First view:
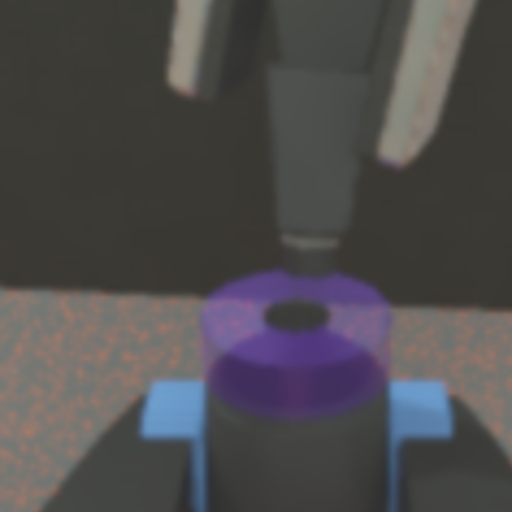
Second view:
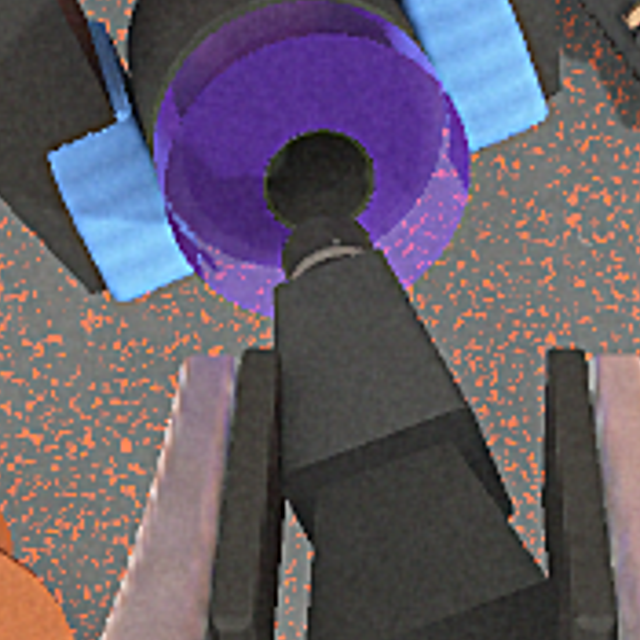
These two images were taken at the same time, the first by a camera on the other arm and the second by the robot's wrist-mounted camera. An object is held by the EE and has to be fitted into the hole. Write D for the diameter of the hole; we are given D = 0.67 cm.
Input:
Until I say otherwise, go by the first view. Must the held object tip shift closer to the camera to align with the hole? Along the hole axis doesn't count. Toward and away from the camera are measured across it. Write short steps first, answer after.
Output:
The first view: tip at (308, 273), hole at (296, 315)
The second view: tip at (324, 246), hole at (319, 182)
Let g be the gap along the axis, d the offset away from the first view's camera, and s the offset to the right in the first view
s ≈ 1.3 mm
In the first view it looks 4.4 mm out along the axis: 0.87 g + 0.5 d = 4.4
In the second view it looks 3.8 mm out along the axis: 0.44 g + 0.9 d + 0.03 s = 3.8
Solving: g = 3.7 mm, d = 2.4 mm
Final answer: yes

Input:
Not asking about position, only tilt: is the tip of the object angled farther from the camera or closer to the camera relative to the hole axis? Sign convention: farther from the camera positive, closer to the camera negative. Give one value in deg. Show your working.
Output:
If it were straight, the object would be seen about 62° from end-on
It's seen about 77° from end-on
Its rear end leans 77 - 62 = 15° farther from the camera, so its tip points closer to the camera
Final answer: -15

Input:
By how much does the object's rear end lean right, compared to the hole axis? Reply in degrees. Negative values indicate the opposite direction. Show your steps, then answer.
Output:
Tip at (308, 273)
20 mm back along its center line: (321, 85)
If it were straight, that would be at (308, 95)
The difference has a component of 13.9 px right
At about 9.77 px/mm, that's 13.9 / 9.77 = 1.4 mm
Its rear end leans asin(1.4 / 20) = 4° that way, so its tip points left
Final answer: +4

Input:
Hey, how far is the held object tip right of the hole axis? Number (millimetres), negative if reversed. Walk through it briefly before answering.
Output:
Tip at (308, 273), hole at (296, 315)
Gap along the axis ≈ 3.7 mm
Pushed straight in, it lands at (308, 303)
Its miss has a component of 12.0 px right
Scale that way ≈ 9.43 px/mm
Offset = 12.0 / 9.43 = 1.3 mm
Final answer: +1.3
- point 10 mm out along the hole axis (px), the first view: (296, 229)
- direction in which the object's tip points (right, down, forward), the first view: [-0.07, 0.99, 0.10]
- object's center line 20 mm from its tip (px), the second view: (392, 474)
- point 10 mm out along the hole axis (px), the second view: (347, 251)
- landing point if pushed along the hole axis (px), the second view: (315, 221)
